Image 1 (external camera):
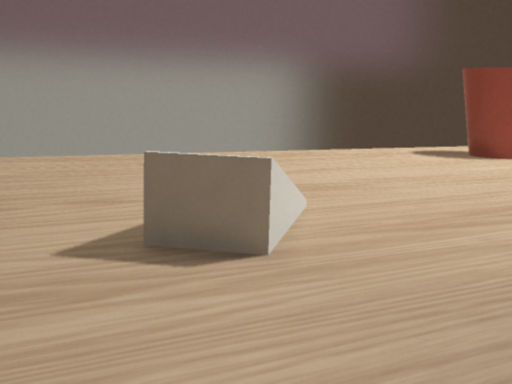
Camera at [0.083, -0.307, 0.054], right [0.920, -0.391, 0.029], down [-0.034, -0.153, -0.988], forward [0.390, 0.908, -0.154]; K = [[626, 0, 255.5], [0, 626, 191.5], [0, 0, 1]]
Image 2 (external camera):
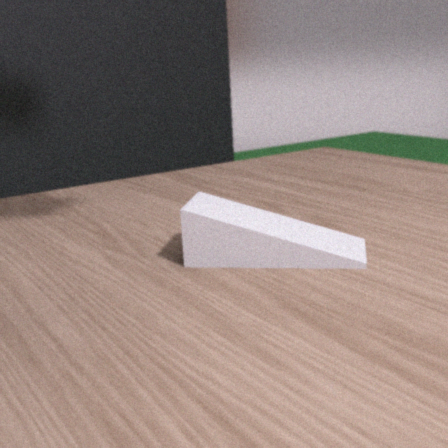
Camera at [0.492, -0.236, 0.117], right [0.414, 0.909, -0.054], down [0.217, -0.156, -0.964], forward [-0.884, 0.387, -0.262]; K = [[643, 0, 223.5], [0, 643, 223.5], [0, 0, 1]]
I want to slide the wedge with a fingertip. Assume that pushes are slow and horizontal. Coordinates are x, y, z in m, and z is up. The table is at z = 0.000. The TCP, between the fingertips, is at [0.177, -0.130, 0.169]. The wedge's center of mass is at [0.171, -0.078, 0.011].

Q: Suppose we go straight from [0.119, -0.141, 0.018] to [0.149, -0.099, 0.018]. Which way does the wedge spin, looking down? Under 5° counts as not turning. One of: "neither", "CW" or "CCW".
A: neither
